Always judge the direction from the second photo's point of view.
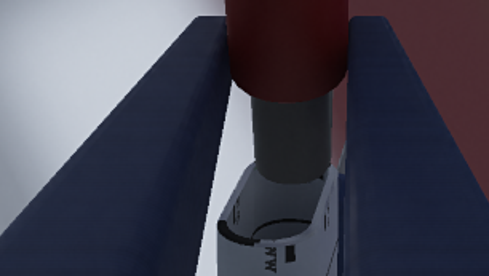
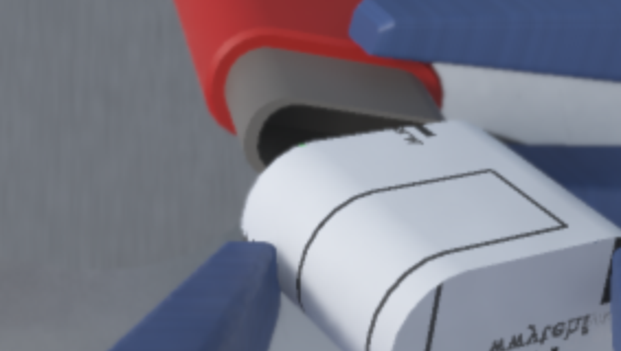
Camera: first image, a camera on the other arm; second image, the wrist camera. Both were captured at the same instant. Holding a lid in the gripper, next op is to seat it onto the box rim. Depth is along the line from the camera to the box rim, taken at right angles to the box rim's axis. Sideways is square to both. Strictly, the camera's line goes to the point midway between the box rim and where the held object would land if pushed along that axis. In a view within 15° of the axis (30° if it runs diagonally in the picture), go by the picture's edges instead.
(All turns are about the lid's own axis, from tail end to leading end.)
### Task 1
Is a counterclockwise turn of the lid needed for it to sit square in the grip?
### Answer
yes
